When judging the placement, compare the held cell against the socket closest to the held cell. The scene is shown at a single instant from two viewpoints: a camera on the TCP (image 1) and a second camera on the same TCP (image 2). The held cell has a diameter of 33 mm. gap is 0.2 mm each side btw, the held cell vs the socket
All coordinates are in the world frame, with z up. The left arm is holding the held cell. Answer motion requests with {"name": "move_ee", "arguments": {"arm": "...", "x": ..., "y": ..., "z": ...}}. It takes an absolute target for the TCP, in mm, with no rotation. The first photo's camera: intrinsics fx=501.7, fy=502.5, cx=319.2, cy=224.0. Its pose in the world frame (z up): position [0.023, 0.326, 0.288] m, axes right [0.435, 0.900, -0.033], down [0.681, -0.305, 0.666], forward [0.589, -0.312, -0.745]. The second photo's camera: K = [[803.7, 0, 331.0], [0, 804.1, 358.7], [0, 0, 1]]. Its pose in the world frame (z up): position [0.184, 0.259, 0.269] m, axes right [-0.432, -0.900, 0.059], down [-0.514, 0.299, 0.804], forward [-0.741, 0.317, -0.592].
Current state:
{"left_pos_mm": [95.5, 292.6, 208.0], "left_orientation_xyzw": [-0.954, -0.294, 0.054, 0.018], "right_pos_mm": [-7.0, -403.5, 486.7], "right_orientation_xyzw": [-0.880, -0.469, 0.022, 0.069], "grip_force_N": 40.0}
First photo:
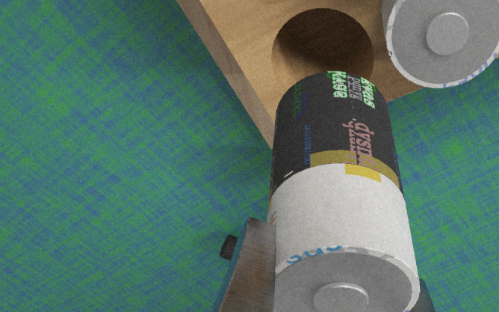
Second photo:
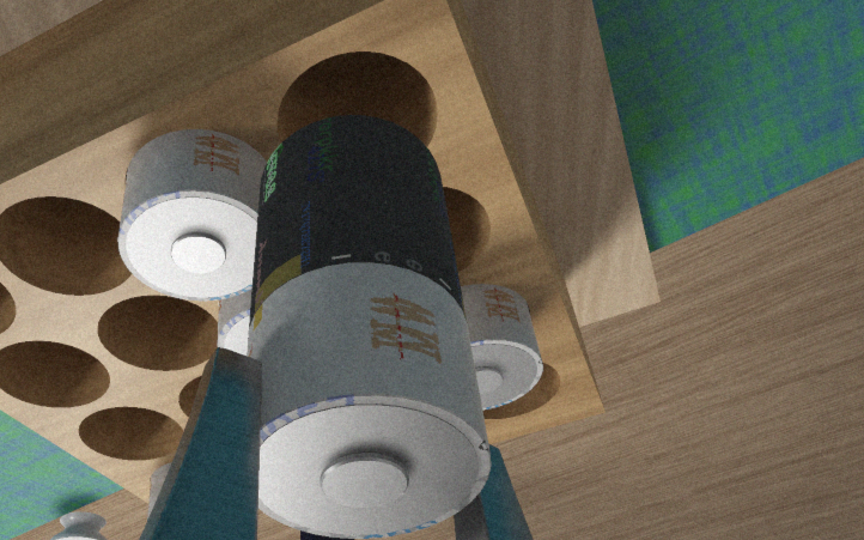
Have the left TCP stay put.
{"name": "move_ee", "arguments": {"arm": "left", "x": 95.5, "y": 292.6, "z": 208.0}}
